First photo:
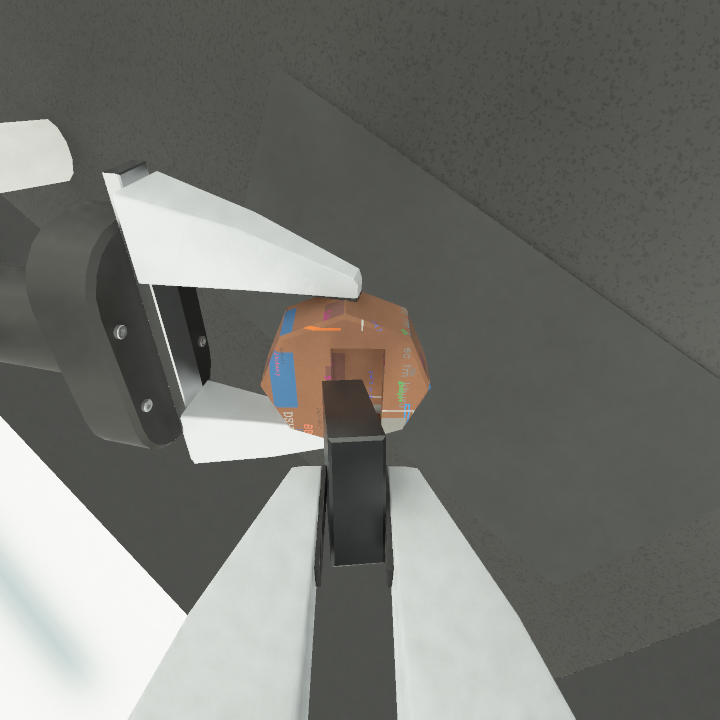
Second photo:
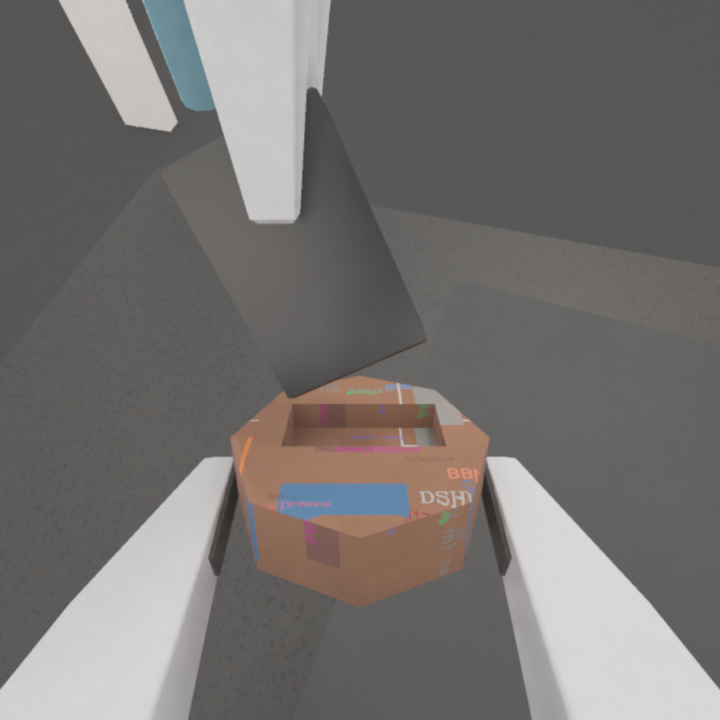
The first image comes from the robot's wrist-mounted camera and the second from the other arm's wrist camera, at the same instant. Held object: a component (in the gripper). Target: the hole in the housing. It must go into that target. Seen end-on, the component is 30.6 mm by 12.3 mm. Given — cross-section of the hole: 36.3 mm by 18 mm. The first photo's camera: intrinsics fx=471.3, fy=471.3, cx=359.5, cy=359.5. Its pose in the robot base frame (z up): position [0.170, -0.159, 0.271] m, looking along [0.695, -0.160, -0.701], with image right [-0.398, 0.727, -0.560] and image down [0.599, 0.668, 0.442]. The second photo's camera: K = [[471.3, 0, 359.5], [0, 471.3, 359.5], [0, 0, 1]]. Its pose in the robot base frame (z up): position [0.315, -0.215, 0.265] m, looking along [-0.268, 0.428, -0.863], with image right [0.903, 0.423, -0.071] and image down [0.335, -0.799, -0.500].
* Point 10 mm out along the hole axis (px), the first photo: [357, 410]

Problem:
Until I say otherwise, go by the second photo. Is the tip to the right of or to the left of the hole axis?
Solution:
Left
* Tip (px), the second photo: [358, 361]
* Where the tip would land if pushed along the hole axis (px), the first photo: [344, 387]
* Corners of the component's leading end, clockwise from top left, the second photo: [301, 378], [419, 326], [424, 342], [293, 398]
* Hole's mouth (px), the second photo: [363, 423]

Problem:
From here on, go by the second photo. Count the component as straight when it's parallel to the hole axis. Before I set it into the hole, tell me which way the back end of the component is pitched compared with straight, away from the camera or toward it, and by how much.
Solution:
Away from the camera by 6.0°

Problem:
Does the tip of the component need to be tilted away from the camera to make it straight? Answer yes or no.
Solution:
yes
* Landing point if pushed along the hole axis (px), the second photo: [358, 434]

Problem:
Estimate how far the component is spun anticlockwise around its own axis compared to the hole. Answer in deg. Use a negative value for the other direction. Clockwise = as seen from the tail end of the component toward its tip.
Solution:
0.0
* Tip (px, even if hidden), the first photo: [342, 426]
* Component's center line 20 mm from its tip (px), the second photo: [315, 276]
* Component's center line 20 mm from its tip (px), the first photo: [347, 451]
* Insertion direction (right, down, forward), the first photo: [0.00, -0.61, 0.79]
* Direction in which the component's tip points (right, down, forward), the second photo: [0.43, 0.85, 0.30]

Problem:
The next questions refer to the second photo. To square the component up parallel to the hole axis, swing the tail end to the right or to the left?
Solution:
Right

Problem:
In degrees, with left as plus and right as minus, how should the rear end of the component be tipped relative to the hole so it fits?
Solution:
-25.2°
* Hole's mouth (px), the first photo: [357, 390]
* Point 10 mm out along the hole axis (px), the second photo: [363, 386]

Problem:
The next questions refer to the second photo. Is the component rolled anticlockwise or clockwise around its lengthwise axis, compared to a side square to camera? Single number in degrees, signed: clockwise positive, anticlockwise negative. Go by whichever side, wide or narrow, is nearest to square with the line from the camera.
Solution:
10.2

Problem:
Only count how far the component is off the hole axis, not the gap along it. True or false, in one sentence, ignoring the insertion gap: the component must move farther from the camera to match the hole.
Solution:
True, it must move farther from the camera.

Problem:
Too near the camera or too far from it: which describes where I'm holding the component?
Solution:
Too near the camera.

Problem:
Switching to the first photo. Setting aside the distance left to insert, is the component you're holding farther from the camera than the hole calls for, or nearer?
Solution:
Nearer

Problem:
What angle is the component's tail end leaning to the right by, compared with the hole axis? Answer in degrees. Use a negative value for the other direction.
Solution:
5.2
